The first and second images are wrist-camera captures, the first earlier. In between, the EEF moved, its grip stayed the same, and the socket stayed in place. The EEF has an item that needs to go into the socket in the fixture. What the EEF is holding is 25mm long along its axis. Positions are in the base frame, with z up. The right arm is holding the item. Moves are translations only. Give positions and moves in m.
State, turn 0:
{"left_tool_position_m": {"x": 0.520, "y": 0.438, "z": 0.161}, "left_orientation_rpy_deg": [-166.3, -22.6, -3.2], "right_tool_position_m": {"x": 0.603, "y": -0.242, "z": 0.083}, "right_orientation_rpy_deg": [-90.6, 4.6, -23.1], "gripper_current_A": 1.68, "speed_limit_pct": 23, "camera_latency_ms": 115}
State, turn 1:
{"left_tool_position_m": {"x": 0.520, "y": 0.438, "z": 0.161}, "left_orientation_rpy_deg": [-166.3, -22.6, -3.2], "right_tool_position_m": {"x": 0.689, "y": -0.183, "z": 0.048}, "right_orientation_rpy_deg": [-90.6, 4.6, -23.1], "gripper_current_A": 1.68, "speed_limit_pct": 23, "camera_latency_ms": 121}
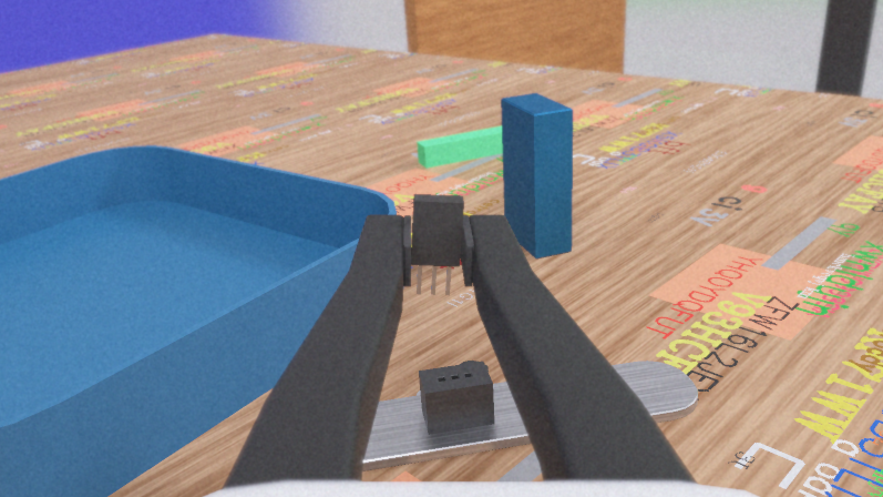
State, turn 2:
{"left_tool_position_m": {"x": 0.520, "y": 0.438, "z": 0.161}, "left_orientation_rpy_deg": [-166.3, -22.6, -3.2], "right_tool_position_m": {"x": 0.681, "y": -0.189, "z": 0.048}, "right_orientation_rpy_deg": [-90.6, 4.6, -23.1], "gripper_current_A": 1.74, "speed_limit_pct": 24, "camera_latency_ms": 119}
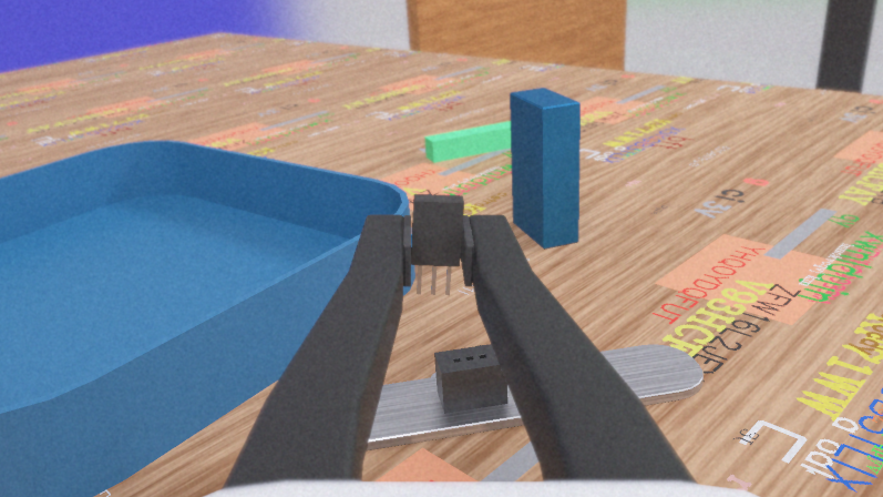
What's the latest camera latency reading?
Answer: 119 ms
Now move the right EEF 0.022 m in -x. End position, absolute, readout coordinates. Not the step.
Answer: {"x": 0.659, "y": -0.189, "z": 0.048}
